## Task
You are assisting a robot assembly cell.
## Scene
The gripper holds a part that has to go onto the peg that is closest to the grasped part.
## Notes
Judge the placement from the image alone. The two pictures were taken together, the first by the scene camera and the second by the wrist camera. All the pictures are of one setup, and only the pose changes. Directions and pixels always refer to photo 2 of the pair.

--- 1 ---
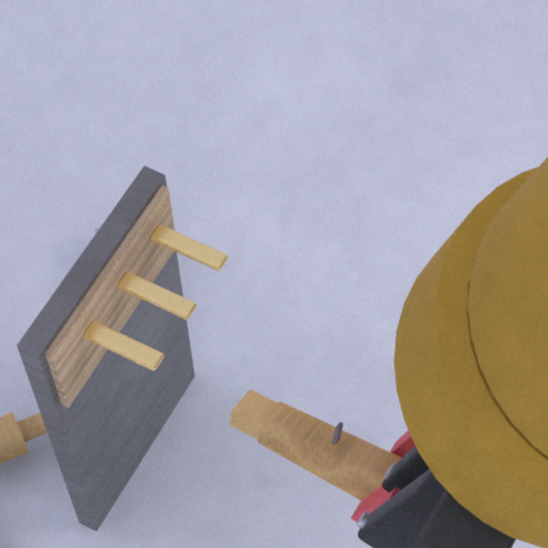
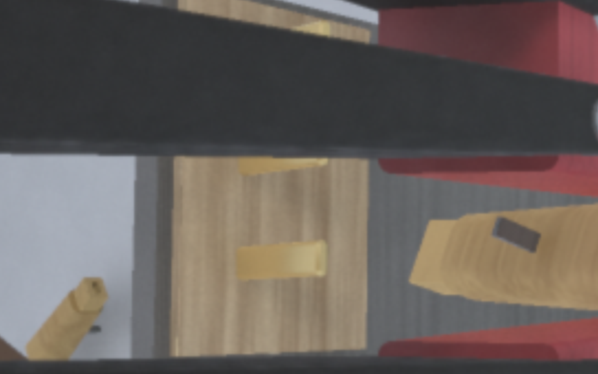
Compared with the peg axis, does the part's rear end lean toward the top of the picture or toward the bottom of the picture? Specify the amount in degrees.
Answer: 2.2 degrees down
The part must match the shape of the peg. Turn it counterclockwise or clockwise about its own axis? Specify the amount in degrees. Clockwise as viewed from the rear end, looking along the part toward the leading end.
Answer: 17.5 degrees counterclockwise
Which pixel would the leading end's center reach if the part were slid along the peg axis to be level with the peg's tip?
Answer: (333, 263)
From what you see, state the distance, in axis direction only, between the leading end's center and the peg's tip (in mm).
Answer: 28.6

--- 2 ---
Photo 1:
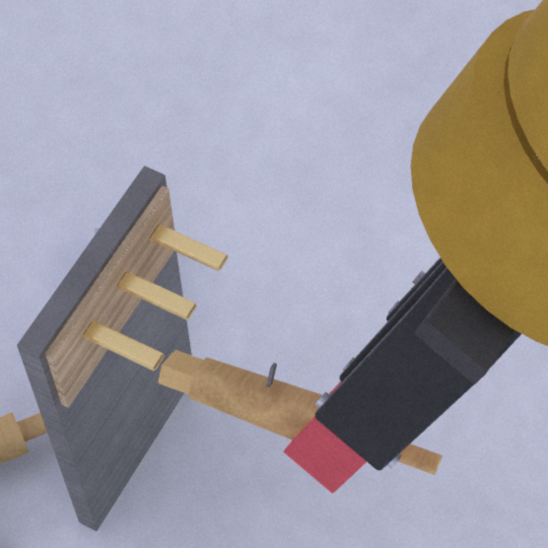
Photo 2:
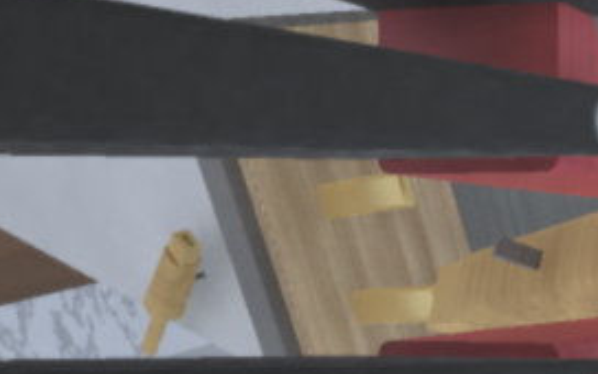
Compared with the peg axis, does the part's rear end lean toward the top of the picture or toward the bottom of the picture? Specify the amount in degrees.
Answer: 5.6 degrees up
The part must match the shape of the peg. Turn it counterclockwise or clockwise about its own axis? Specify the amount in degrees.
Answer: 33.6 degrees counterclockwise
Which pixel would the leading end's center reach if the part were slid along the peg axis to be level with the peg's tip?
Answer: (443, 302)
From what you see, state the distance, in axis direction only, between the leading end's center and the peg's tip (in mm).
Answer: 2.4

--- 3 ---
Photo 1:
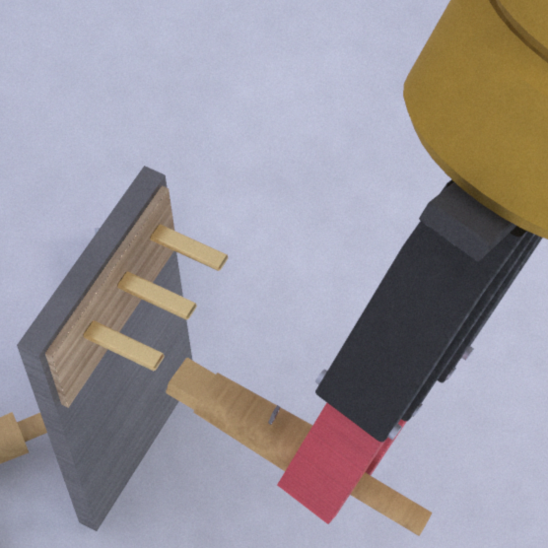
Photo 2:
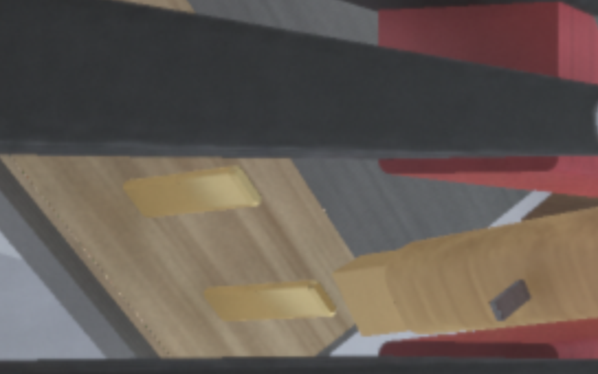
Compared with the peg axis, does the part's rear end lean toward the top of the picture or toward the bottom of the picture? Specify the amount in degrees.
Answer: 3.9 degrees up
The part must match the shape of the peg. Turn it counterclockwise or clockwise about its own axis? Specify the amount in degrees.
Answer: 8.2 degrees counterclockwise
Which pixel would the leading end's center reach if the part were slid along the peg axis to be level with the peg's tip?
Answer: (333, 297)
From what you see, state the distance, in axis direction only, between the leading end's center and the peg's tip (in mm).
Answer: 6.1
